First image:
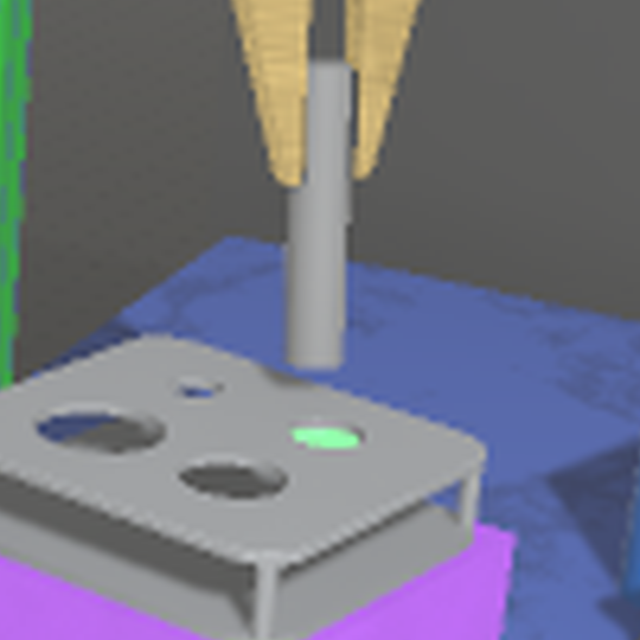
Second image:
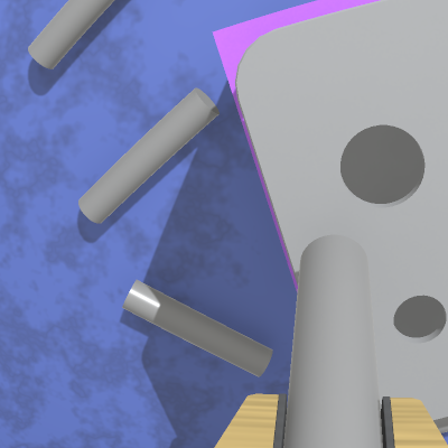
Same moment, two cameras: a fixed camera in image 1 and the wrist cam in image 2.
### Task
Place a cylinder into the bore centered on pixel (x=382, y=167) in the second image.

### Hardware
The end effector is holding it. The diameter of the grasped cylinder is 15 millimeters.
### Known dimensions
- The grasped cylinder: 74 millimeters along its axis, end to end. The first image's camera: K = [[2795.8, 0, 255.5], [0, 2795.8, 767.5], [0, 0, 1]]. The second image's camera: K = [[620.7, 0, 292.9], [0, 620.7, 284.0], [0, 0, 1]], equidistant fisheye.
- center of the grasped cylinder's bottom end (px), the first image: [313, 362]
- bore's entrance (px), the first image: [326, 432]
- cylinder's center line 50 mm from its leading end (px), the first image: [318, 162]
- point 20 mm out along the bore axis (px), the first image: [334, 356]
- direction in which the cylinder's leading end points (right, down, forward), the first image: [-0.02, 0.94, 0.35]
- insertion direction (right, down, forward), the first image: [-0.09, 0.87, 0.48]
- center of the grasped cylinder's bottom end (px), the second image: [334, 264]
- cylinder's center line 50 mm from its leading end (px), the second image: [333, 432]
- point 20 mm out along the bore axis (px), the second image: [394, 190]
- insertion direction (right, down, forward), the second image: [0.03, -0.41, 0.91]
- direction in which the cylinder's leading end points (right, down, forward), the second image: [0.05, -0.54, 0.84]
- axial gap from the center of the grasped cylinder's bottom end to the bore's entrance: 9.7 mm
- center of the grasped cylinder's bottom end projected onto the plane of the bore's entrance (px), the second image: [332, 249]
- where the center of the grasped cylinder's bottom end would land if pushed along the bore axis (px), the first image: [309, 398]

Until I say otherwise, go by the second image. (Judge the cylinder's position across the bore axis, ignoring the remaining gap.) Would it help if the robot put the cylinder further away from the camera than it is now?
No

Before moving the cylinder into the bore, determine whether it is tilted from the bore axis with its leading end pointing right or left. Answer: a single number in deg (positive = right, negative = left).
+4

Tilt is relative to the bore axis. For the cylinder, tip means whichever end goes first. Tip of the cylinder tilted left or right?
Right

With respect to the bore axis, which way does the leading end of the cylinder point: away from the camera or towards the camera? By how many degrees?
towards, 8°

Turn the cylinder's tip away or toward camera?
away

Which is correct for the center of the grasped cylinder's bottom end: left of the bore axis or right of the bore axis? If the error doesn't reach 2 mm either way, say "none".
left

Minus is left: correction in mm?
15.6 mm

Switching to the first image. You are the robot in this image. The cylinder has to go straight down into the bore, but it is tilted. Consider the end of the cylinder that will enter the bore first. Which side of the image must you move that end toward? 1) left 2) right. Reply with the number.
1

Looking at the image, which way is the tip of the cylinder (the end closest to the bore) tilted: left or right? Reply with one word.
right
